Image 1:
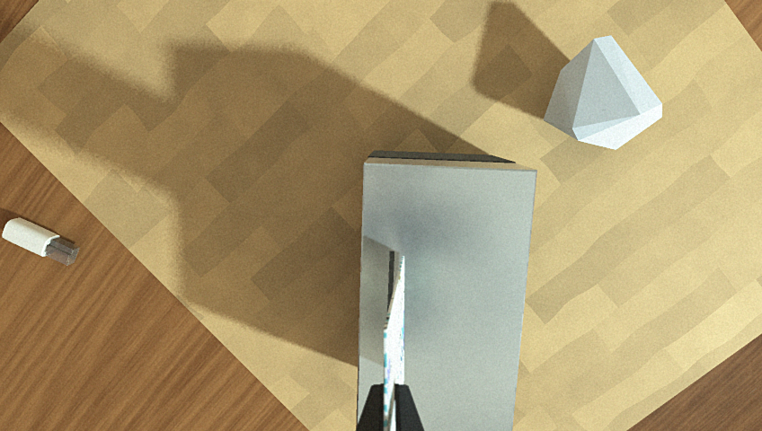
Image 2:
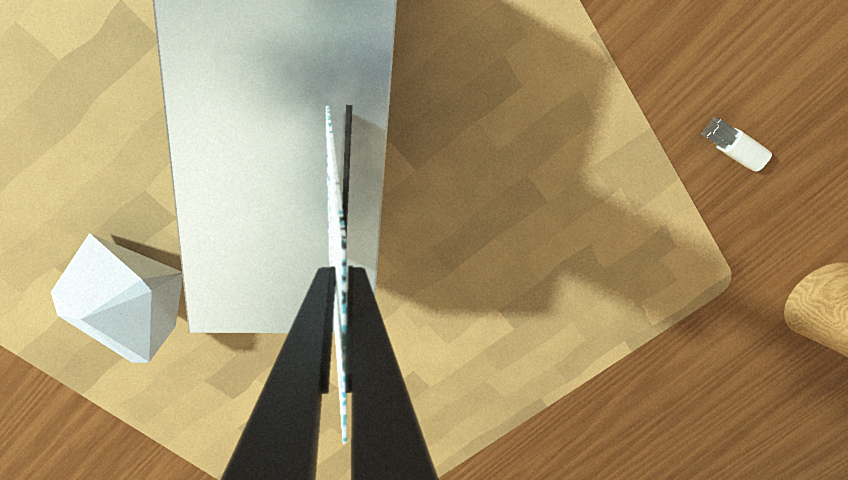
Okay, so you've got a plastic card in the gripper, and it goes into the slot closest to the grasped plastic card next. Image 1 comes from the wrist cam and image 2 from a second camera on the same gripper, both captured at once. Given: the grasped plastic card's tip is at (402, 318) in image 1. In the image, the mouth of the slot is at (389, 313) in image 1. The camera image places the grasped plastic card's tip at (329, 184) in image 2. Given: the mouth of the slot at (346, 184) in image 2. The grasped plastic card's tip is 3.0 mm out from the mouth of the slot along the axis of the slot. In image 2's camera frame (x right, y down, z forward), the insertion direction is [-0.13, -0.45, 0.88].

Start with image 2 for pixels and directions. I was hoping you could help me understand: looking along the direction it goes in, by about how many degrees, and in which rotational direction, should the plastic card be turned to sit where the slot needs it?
2° clockwise

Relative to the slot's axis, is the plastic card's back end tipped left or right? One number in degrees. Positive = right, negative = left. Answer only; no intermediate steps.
4

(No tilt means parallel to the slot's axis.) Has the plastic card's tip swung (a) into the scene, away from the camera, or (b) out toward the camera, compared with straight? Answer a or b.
b

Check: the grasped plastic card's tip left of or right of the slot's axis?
left

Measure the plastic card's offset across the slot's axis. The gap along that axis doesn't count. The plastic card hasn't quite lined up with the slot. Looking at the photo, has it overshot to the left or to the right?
It has overshot to the left.

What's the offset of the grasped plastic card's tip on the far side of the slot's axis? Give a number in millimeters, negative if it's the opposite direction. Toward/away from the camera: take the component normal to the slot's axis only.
-1

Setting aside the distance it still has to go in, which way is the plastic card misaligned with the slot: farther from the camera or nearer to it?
Nearer

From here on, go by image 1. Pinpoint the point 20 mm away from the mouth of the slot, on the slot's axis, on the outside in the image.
(388, 333)

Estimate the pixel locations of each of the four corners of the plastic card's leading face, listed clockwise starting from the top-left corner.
(402, 259), (404, 259), (403, 376), (401, 376)

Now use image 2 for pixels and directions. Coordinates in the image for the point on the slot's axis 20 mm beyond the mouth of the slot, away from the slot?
(345, 207)

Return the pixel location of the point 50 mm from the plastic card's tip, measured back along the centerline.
(336, 262)

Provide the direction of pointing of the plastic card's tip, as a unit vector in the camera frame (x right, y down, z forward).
[-0.19, -0.50, 0.85]

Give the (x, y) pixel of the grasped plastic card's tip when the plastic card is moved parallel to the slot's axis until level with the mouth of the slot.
(329, 181)

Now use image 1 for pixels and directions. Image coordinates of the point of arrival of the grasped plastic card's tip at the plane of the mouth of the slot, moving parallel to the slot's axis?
(402, 316)
